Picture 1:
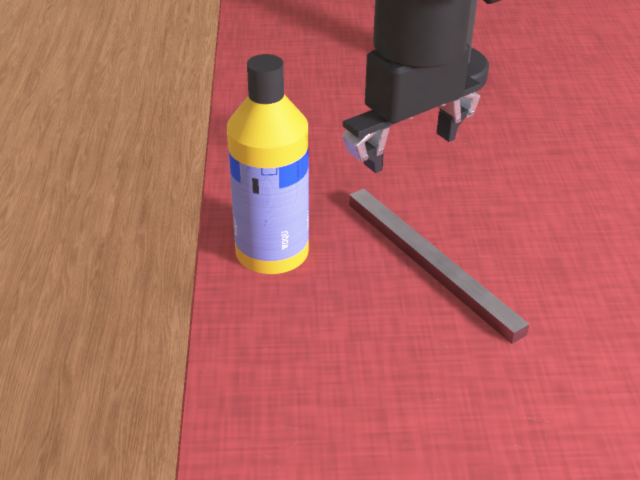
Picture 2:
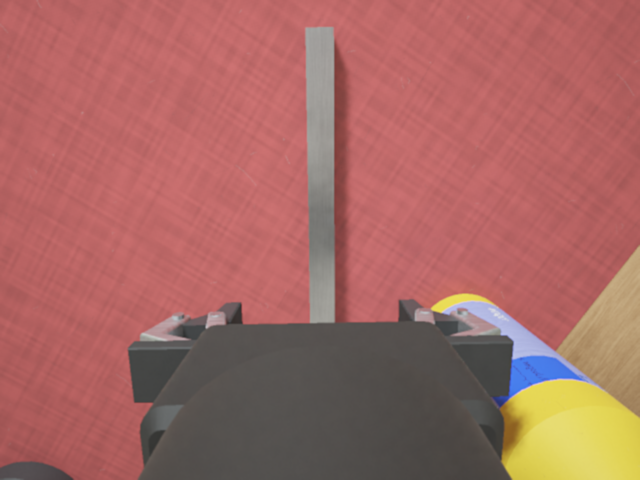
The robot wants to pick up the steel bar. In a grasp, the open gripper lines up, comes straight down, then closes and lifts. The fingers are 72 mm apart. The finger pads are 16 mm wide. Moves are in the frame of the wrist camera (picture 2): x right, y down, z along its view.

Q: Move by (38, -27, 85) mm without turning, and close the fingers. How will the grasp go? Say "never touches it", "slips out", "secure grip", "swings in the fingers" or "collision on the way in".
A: collision on the way in
